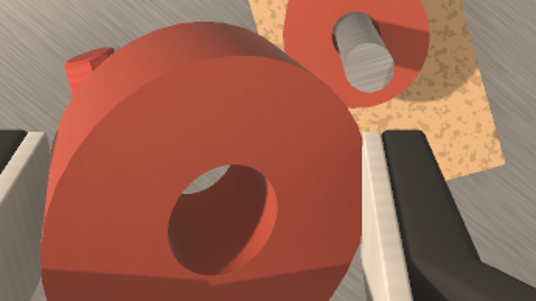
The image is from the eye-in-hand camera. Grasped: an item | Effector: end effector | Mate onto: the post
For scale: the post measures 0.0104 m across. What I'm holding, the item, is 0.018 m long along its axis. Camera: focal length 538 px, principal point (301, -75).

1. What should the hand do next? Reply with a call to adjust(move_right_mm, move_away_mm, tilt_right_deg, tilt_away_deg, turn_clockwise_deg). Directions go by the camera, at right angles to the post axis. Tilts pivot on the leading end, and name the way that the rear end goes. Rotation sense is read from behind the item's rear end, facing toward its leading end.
adjust(29.7, -2.0, -23, 0, 0)
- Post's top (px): (369, 67)
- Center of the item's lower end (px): (193, 150)
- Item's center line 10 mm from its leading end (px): (209, 185)
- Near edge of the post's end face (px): (369, 43)
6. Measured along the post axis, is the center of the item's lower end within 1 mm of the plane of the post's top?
No
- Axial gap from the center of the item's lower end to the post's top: 34.4 mm
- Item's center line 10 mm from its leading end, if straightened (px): (177, 187)
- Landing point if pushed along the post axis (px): (226, 74)
